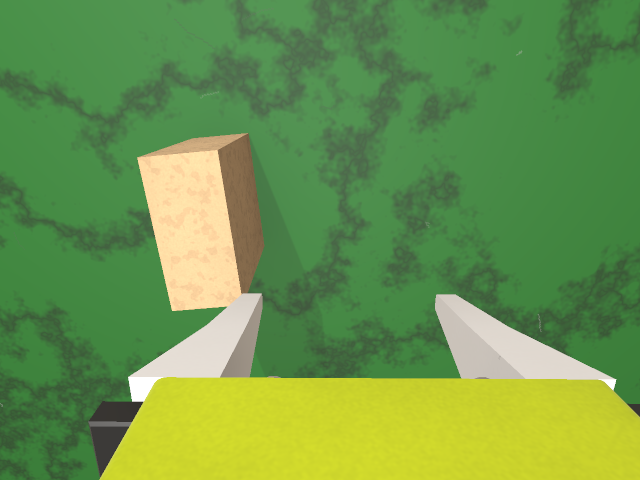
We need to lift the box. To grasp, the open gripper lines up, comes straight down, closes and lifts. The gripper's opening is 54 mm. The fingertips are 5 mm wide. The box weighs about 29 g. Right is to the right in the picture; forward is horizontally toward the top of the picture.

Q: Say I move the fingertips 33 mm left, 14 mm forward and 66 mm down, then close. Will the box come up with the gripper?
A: No.

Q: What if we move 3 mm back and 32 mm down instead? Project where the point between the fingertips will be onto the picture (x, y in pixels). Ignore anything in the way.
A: [343, 269]

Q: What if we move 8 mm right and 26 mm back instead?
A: [370, 371]

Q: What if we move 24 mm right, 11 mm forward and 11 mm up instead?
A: [437, 281]

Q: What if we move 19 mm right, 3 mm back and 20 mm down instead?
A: [398, 282]
